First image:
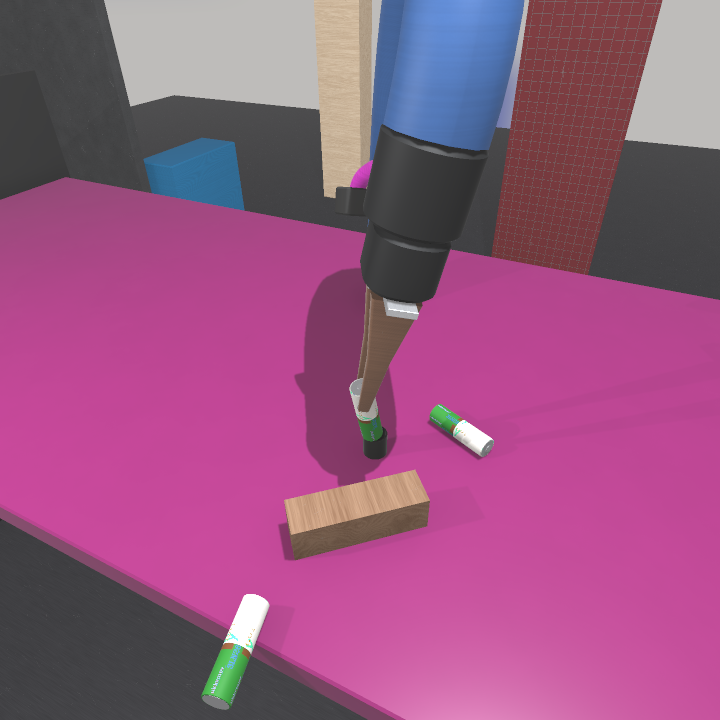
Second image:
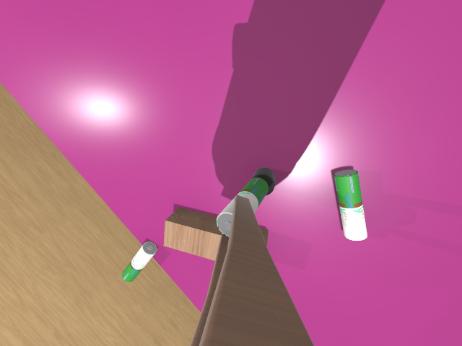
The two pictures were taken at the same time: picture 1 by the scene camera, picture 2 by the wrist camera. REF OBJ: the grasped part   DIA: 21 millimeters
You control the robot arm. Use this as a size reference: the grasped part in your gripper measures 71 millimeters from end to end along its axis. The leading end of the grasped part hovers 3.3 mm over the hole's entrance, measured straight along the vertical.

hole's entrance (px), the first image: [375, 432]
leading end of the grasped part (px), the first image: [372, 432]
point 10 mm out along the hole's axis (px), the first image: [375, 425]
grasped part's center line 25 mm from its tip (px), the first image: [368, 417]
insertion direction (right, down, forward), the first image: [0.01, 0.81, 0.59]
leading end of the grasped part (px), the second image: [258, 187]
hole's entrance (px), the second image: [262, 185]
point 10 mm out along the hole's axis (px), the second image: [261, 188]
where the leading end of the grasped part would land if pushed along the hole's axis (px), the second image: [258, 185]
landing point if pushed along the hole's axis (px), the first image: [372, 434]
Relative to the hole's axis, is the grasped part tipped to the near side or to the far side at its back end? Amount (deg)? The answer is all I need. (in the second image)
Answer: 8° to the far side
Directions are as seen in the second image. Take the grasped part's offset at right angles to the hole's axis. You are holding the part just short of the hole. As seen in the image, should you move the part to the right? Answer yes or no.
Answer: Yes
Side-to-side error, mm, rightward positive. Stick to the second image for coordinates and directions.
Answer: -3 mm
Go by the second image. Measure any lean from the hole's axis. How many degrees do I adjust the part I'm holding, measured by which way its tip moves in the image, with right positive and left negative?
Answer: -11°
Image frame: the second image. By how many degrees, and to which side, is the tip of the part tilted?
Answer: 11° to the right
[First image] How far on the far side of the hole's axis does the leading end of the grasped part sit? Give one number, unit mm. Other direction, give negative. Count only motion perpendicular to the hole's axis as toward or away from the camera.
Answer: -3
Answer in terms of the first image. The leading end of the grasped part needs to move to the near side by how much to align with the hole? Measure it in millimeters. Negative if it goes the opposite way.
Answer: -3
